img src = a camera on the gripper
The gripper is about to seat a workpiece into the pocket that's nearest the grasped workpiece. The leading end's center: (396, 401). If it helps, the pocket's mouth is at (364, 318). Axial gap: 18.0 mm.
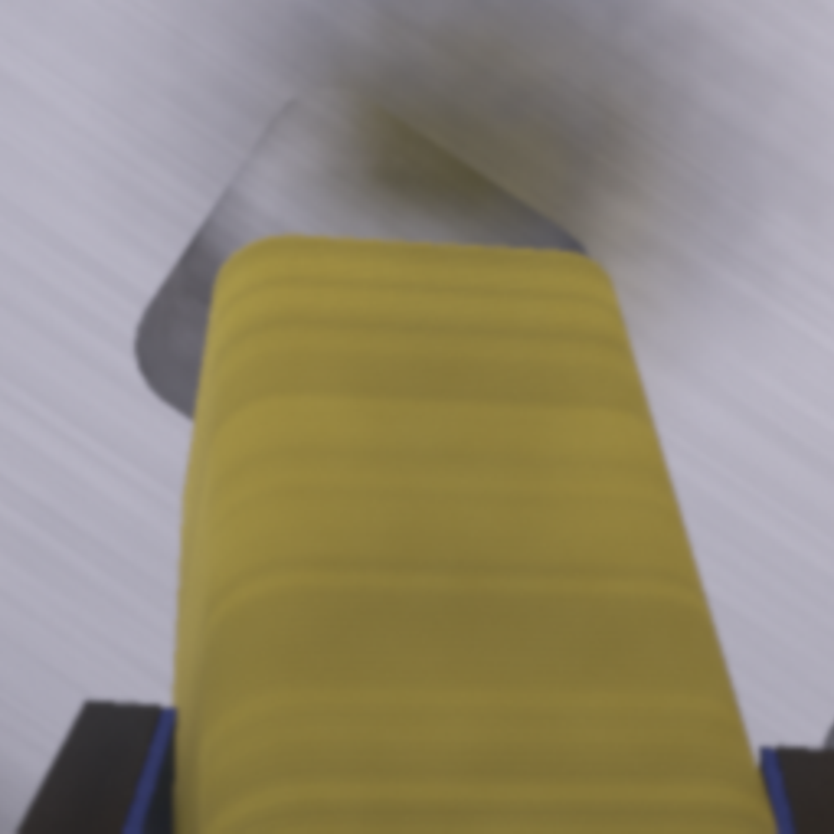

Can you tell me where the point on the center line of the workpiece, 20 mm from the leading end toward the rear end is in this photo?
(416, 580)
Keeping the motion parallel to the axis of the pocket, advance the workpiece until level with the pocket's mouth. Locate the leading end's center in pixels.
(408, 320)
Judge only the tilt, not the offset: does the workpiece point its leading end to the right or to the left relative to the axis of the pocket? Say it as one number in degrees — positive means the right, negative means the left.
-12
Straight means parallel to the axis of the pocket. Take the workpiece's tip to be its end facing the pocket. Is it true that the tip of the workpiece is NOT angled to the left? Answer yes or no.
no
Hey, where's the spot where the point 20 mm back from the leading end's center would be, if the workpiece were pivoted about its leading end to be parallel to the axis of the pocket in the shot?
(380, 516)
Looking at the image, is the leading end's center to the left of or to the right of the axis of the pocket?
right
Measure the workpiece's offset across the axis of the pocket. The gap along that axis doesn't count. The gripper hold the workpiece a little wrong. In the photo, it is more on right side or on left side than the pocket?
Right side
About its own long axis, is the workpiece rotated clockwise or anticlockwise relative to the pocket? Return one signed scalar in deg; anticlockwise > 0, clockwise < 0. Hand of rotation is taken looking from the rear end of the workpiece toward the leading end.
24
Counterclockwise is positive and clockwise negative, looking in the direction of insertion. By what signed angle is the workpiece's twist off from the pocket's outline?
+24°
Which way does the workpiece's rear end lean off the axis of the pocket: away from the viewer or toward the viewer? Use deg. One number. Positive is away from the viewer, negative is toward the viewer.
17
